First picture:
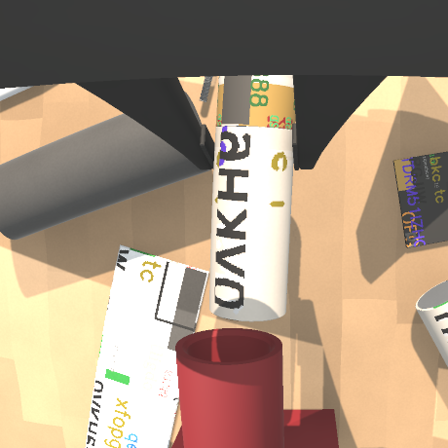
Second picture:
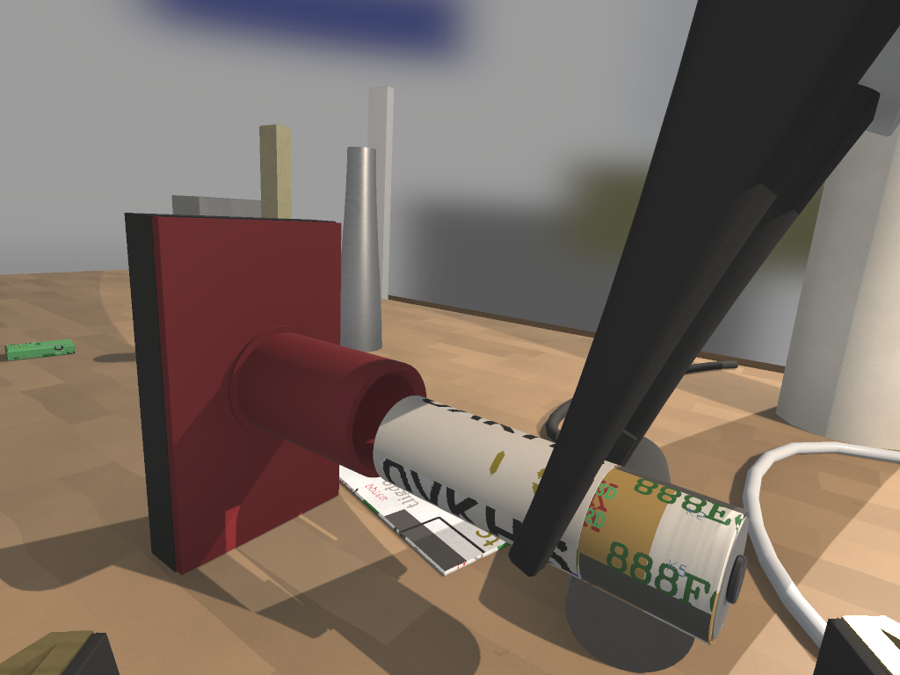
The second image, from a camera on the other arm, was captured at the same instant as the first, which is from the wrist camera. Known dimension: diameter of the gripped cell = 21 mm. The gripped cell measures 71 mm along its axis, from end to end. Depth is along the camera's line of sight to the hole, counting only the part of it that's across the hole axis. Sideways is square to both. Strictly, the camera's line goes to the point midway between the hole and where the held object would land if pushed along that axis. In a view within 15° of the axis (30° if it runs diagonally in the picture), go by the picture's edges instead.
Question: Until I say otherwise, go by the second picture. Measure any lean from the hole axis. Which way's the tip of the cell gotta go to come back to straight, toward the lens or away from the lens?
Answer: Toward
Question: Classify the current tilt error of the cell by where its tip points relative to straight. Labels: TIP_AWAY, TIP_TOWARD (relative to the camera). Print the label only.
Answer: TIP_AWAY
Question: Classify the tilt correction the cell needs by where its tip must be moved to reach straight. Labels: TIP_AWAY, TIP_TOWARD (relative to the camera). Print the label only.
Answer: TIP_TOWARD
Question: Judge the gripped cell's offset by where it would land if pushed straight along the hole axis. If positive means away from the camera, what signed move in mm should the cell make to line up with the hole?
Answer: +4.8 mm
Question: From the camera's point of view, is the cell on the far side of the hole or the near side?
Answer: The near side
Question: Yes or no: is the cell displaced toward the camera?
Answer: Yes
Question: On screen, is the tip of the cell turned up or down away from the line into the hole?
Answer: up
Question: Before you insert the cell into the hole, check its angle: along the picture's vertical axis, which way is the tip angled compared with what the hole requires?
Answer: Up
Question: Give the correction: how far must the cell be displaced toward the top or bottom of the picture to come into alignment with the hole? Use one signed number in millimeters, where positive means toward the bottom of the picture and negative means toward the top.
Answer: -2.9 mm
